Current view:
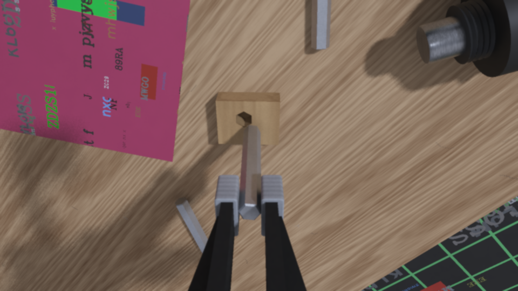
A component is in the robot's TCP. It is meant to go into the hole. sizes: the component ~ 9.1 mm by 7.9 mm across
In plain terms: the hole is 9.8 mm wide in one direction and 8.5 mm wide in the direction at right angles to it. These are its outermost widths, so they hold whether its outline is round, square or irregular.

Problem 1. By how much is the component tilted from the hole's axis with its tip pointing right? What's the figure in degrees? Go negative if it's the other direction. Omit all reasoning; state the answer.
-1.8
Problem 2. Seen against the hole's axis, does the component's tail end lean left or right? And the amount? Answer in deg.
right, 1.8 degrees
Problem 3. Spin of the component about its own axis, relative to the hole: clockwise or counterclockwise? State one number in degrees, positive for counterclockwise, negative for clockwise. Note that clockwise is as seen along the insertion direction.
23.3
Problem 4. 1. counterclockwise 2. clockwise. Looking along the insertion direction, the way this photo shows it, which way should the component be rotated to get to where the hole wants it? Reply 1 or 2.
2
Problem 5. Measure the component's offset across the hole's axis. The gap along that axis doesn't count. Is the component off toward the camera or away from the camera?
away from the camera
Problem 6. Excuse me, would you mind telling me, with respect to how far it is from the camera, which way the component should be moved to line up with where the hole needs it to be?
Nearer the camera
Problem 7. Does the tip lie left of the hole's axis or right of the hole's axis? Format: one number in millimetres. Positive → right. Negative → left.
5
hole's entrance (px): (243, 119)
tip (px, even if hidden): (252, 131)
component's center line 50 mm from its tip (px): (250, 189)
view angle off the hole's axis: 27.6 degrees
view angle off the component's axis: 28.8 degrees
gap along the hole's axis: 4 mm
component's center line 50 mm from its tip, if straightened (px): (246, 189)
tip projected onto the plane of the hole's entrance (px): (252, 127)
